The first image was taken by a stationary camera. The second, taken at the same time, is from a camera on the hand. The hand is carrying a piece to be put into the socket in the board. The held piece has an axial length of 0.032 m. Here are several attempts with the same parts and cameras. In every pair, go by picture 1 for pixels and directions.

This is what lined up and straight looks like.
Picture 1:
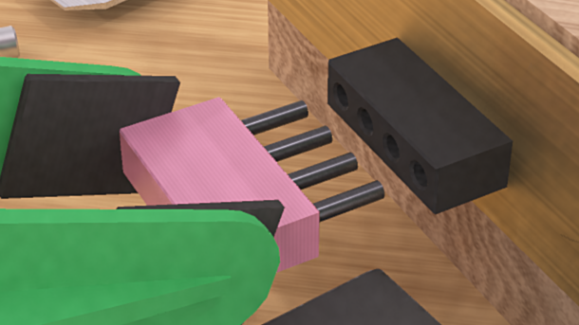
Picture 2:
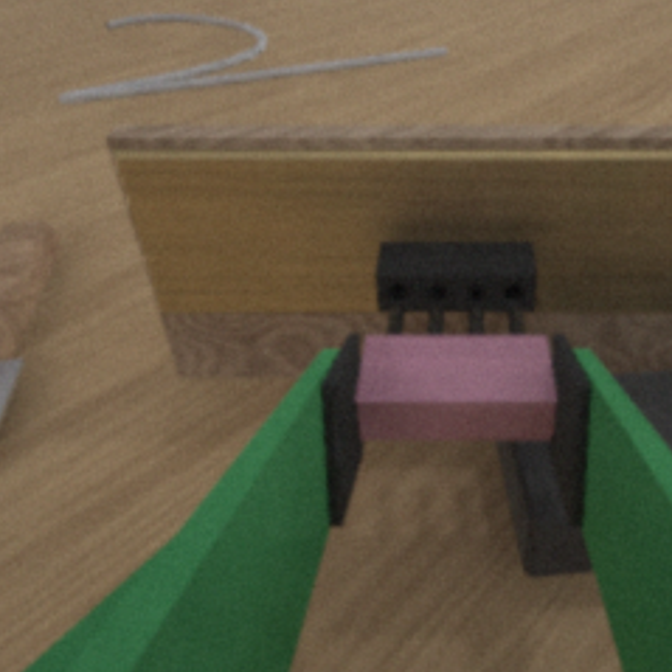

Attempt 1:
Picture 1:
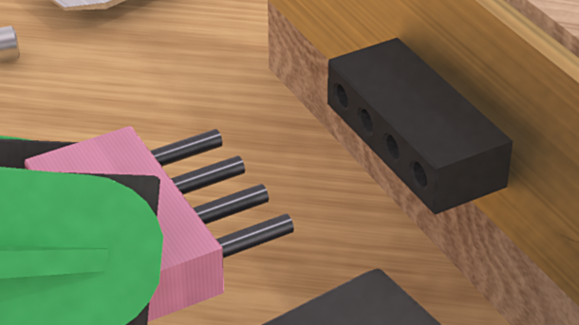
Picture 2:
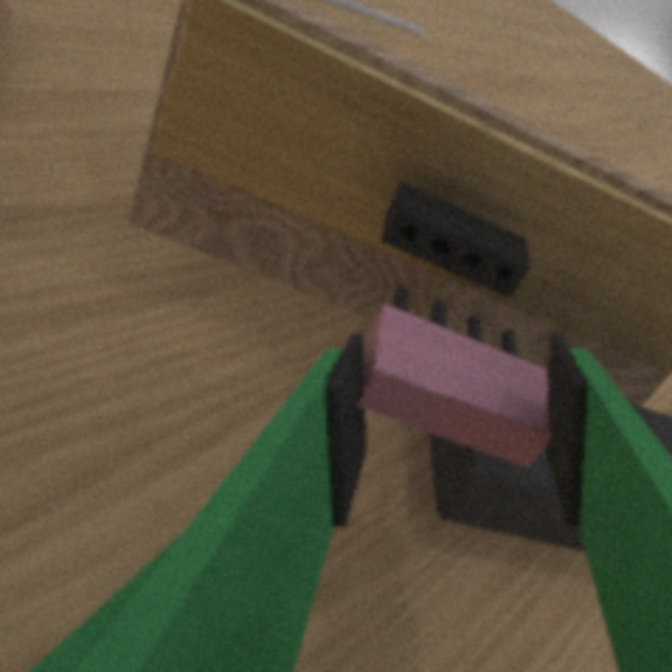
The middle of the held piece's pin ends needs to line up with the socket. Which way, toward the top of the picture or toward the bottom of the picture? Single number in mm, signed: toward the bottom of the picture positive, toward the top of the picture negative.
0.0
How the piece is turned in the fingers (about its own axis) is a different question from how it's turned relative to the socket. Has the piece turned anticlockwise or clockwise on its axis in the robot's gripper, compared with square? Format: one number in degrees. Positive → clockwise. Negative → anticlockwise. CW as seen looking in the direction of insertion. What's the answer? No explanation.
27
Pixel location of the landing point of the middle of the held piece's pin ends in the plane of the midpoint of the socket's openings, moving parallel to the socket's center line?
[377, 134]
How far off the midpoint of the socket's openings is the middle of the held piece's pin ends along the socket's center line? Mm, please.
23.3 mm

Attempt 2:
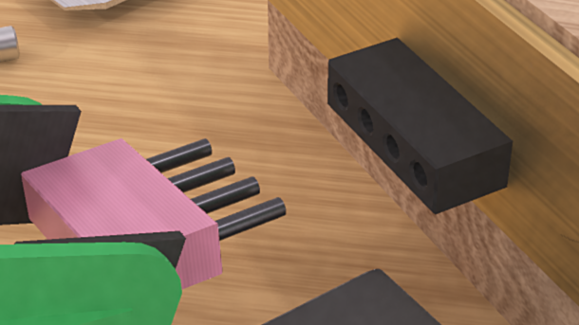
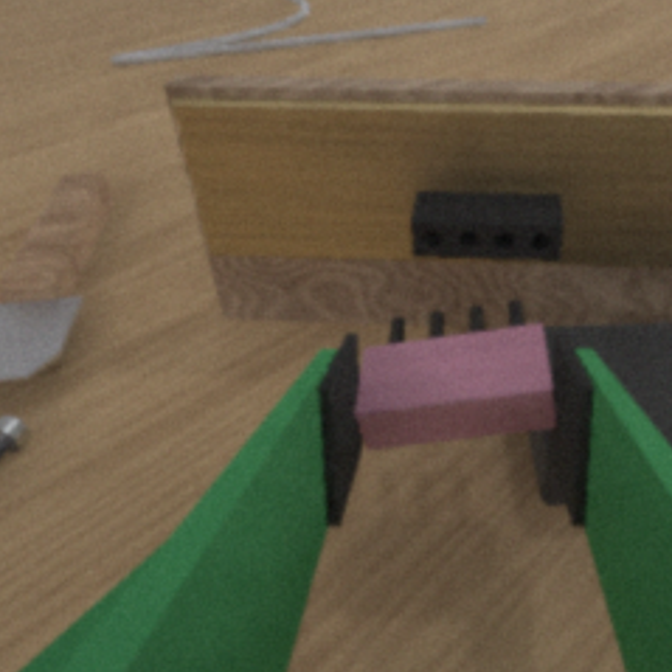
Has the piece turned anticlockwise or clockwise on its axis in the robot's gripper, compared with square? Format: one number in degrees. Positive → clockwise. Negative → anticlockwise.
-10
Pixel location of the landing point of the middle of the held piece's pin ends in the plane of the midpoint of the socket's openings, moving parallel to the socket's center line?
[359, 134]
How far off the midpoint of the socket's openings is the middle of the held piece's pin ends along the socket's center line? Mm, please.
22.2 mm

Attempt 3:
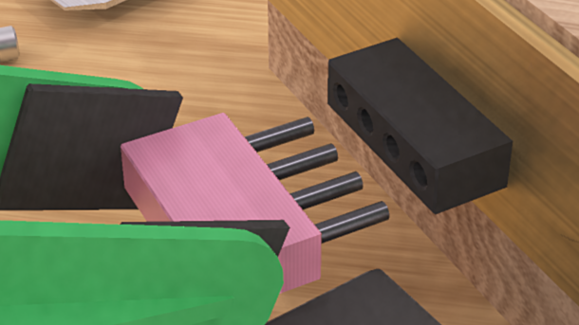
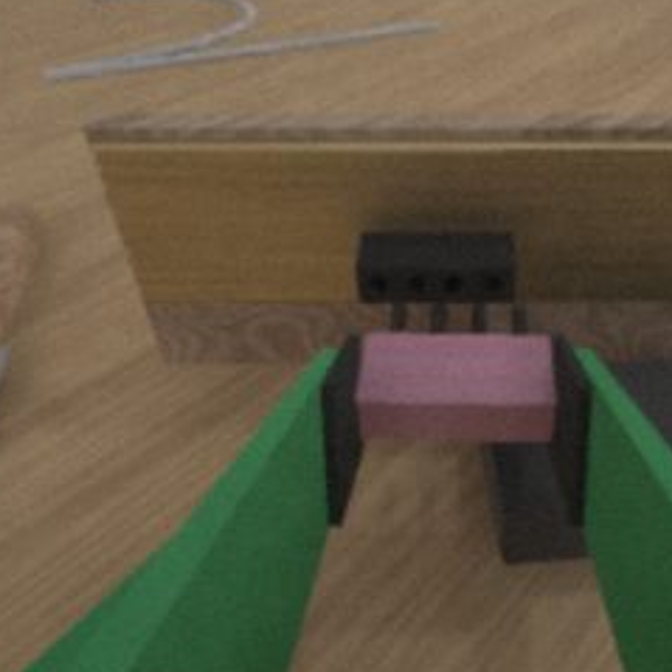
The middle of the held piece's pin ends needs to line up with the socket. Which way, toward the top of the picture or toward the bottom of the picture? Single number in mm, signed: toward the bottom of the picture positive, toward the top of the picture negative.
-3.1
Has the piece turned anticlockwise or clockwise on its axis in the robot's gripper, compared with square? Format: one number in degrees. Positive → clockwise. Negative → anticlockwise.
0
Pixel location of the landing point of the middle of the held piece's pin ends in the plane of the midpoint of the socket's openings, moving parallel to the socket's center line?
[393, 149]
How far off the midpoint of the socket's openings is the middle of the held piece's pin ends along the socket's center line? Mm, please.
9.1 mm
